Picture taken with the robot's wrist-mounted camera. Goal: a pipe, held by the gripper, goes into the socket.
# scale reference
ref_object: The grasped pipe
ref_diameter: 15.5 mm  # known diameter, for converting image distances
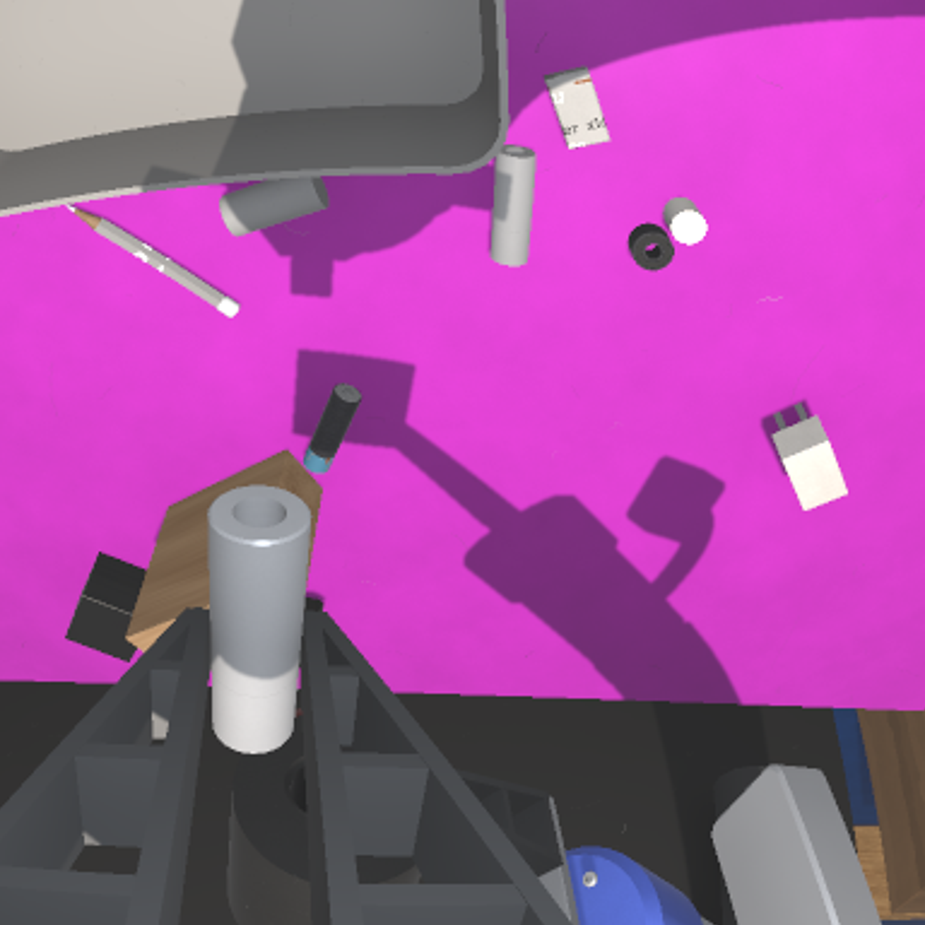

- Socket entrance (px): (327, 785)
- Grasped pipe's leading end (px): (253, 721)
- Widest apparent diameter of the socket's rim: 72 px
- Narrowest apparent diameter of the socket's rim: 58 px
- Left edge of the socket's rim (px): (291, 780)
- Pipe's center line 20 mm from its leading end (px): (255, 645)
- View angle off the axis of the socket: 37 degrees
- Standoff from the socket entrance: 25.2 mm
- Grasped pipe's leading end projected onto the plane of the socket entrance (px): (247, 797)

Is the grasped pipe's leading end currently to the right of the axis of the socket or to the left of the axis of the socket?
Left

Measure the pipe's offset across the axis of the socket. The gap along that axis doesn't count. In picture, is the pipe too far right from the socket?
No

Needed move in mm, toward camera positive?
-6.1 mm

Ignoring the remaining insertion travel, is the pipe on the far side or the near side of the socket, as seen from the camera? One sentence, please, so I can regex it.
It is on the near side.

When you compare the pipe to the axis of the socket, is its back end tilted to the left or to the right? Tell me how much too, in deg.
1 degree left
